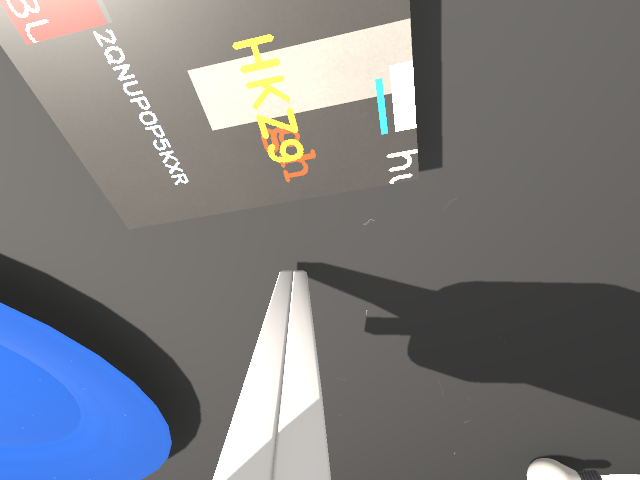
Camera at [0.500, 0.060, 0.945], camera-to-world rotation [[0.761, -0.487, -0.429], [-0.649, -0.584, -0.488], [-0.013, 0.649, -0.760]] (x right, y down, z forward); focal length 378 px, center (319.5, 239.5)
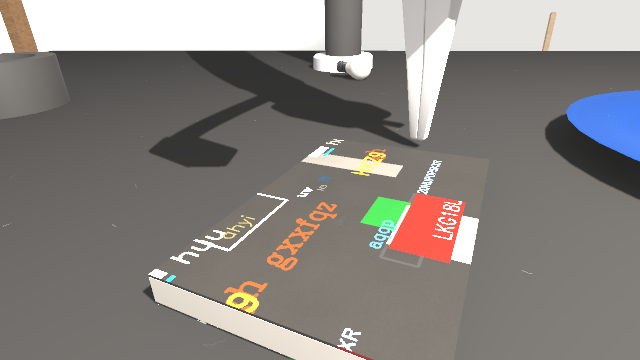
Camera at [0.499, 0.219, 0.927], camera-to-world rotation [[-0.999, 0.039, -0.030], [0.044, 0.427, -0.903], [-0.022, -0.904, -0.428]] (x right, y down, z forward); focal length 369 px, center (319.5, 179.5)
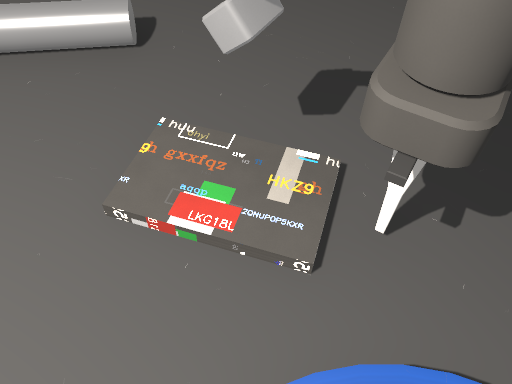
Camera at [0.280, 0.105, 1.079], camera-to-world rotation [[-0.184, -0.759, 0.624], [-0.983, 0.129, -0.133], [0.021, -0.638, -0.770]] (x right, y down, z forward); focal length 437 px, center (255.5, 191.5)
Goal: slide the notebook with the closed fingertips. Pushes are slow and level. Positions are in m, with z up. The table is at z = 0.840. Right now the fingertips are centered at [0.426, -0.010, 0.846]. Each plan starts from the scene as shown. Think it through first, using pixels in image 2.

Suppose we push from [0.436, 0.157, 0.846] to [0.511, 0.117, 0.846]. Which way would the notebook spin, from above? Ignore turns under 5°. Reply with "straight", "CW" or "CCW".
Center of mass: [361, 214]
Path: [567, 357] to [278, 268]
Looking along the push, its line passes 0.045 m left of the center of mass.
Pushing on the left turns it clockwise.
Answer: CW

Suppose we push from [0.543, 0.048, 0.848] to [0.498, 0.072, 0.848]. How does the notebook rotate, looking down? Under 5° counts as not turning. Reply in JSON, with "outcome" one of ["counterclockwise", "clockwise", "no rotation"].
Center of mass: [361, 214]
Path: [222, 181] to [312, 200]
The line of the push goes through the center of mass.
That leaves almost no lever to turn it.
Answer: {"outcome": "no rotation"}

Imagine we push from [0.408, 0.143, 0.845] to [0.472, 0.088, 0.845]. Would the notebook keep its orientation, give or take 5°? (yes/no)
Center of mass: [361, 214]
Path: [630, 313] to [375, 222]
The line of the push goes through the center of mass.
That leaves almost no lever to turn it.
Answer: yes

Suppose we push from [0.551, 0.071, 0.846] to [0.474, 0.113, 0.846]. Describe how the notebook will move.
Center of mass: [361, 214]
Path: [195, 207] to [384, 255]
Looking along the push, its line passes 0.024 m right of the center of mass.
Pushing on the right turns it counterclockwise.
Answer: It slides, and turns counterclockwise by about 35° (seen from above).

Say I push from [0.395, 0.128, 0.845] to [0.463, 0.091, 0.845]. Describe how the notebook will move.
Center of mass: [361, 214]
Path: [631, 277] to [398, 226]
The line of the push goes through the center of mass.
That leaves almost no lever to turn it.
Answer: It slides along with almost no turn.

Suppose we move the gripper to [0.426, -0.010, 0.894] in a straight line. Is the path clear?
Path of the gripper's tip: [418, 138] to [425, 63]
Height above the table: 0.006 m to 0.054 m
Nothing is in the way.
Answer: Yes.

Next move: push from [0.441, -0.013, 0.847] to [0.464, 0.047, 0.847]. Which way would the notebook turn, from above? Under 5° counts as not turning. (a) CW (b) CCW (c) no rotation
Center of mass: [361, 214]
Path: [394, 137] to [377, 176]
The line of the push goes through the center of mass.
That leaves almost no lever to turn it.
Answer: c

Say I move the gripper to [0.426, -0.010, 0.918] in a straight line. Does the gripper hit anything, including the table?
Path of the gripper's tip: [418, 138] to [430, 20]
Height above the table: 0.006 m to 0.078 m
Nothing is in the way.
Answer: No.
